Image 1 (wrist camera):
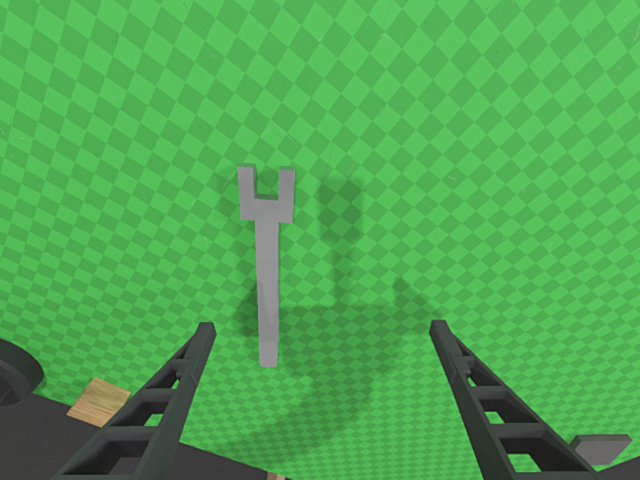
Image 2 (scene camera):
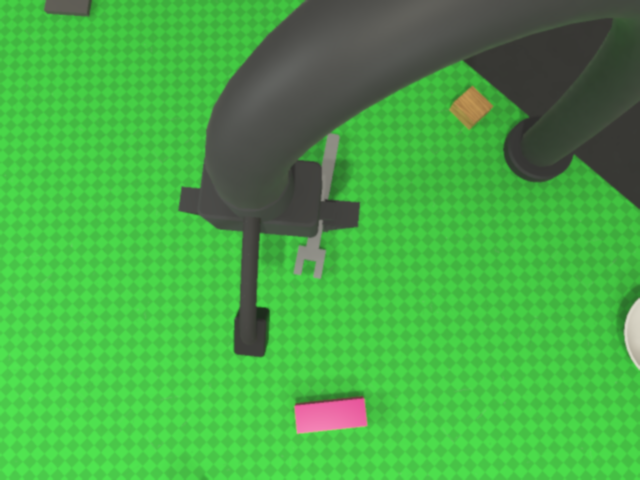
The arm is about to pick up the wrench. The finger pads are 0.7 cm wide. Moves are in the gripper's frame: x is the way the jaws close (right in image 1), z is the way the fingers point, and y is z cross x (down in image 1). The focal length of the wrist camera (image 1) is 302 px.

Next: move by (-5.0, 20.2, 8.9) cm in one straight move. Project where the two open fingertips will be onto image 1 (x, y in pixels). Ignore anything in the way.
(229, 398) and (325, 397)

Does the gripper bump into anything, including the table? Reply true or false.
false
